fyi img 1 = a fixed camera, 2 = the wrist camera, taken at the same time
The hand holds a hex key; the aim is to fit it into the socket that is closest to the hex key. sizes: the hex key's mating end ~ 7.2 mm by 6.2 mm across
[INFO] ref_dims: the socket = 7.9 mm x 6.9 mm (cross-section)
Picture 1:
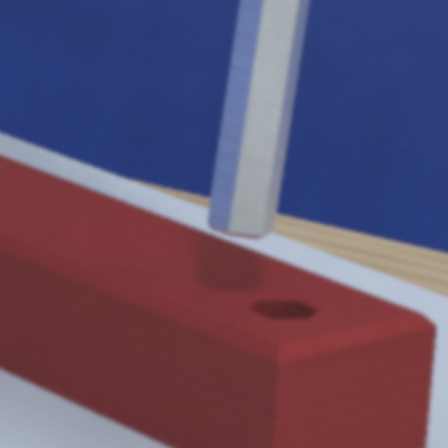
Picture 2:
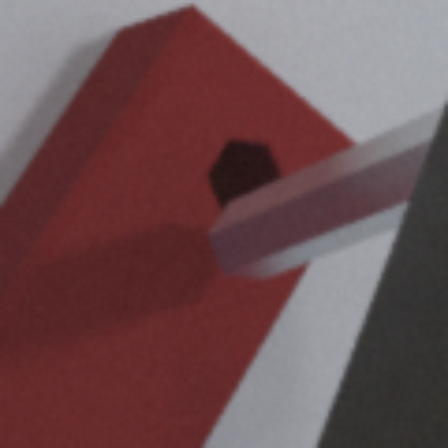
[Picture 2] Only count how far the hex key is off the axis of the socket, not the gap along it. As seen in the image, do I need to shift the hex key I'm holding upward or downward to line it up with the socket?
upward

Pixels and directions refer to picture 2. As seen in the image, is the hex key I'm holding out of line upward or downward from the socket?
downward

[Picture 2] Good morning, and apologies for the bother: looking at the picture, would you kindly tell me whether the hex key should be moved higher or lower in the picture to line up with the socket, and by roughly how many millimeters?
Higher, by 5.1 mm

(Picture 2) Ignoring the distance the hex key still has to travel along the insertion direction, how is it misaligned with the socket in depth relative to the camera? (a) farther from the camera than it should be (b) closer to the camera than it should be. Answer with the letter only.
b

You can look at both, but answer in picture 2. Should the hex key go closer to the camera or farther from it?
Farther

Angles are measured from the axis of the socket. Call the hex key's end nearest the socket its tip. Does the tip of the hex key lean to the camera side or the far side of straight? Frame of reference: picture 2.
It leans to the far side, by 6°.

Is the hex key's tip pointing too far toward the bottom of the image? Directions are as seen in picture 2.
Yes
